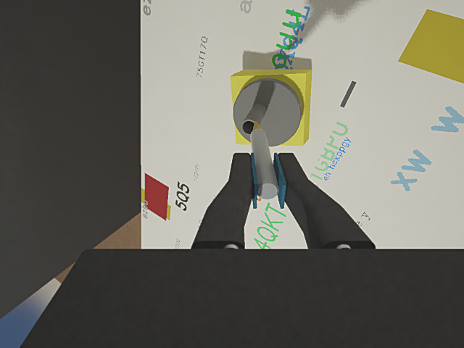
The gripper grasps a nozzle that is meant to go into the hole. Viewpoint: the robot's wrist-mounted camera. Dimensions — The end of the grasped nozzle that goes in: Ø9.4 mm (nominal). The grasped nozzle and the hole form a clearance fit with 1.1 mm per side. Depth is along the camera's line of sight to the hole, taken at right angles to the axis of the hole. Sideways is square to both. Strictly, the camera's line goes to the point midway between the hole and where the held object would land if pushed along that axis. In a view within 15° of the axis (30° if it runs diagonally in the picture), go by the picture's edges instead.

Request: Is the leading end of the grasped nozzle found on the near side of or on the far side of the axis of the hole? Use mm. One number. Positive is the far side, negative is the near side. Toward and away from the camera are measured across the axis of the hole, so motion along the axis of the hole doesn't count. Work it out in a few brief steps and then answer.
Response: Leading end at [255, 122], hole at [249, 127]
Gap along the axis ≈ 0.5 mm
Pushed straight in, it lands at [255, 121]
Its miss has a component of 8.3 px to the near side
Scale that way ≈ 1.13 px/mm
Offset = 8.3 / 1.13 = 7.3 mm
Answer: -7.3
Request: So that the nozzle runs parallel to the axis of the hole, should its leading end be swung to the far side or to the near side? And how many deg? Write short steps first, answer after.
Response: Leading end at [255, 122]
50 mm back along its center line: [259, 146]
If it were straight, that would be at [241, 147]
The difference has a component of 8.5 px to the near side
At about 1.35 px/mm, that's 8.5 / 1.35 = 6.3 mm
Its tail end leans asin(6.3 / 50) = 7° that way, so its leading end points to the far side
Answer: Near side, 7 degrees
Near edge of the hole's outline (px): [252, 121]
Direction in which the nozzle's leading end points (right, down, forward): [0.01, -0.48, 0.87]
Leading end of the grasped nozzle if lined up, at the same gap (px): [249, 127]
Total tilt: 14 degrees
